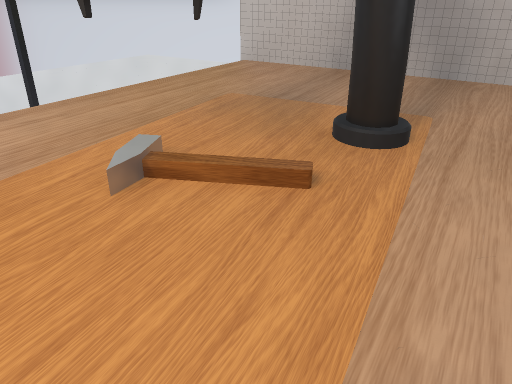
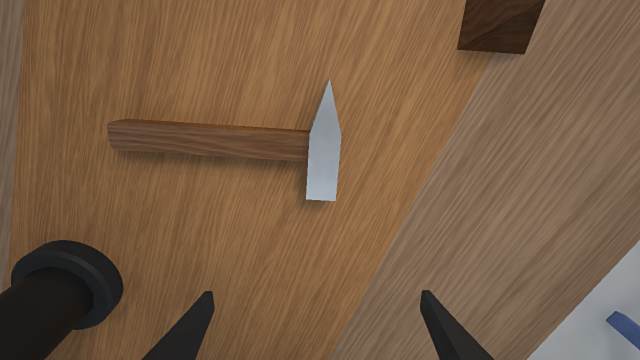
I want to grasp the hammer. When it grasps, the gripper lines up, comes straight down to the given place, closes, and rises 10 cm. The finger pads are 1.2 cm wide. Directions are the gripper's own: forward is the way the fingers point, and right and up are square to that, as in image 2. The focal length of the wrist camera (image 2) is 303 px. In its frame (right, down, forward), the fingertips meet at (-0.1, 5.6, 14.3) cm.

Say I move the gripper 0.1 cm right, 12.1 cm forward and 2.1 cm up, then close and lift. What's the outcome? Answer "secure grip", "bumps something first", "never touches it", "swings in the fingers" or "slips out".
secure grip

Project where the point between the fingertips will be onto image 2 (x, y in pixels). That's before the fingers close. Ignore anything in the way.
(318, 174)
